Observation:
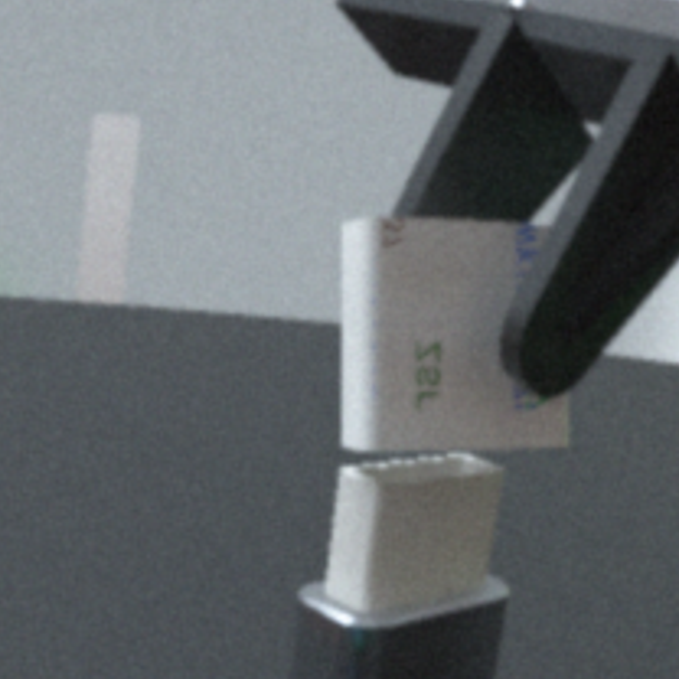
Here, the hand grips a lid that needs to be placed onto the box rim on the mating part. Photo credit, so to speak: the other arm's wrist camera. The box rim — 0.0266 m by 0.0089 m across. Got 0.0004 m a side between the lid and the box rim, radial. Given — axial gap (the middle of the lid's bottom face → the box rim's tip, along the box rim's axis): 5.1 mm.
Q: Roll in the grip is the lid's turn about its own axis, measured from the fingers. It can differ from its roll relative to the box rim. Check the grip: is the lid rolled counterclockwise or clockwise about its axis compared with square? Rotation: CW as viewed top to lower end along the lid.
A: Clockwise
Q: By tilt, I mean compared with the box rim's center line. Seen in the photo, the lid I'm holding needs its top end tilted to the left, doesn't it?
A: No
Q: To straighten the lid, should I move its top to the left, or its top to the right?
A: Top to the right
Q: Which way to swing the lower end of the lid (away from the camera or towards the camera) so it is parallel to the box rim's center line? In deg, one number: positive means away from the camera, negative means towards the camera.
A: 8
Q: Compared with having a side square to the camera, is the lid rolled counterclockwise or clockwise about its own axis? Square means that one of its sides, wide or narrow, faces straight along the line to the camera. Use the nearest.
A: Counterclockwise
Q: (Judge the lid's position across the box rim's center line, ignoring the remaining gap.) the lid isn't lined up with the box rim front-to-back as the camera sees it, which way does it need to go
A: back, away from the camera
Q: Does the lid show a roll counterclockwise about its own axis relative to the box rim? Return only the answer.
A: No
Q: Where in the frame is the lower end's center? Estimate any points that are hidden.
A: (456, 447)
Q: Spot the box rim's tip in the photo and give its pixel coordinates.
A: (425, 469)
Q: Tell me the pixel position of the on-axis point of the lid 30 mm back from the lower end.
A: (458, 231)
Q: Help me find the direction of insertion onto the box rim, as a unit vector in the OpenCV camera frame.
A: [-0.14, 0.93, 0.33]
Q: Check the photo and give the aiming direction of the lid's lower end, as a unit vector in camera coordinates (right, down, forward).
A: [-0.01, 0.98, 0.19]
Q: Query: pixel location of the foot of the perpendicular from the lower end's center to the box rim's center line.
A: (430, 435)
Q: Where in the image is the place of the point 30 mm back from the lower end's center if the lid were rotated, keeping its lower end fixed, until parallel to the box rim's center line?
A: (488, 233)
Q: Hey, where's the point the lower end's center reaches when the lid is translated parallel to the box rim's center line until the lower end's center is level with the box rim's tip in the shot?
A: (451, 482)
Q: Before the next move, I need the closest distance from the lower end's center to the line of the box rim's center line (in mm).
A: 6.7 mm
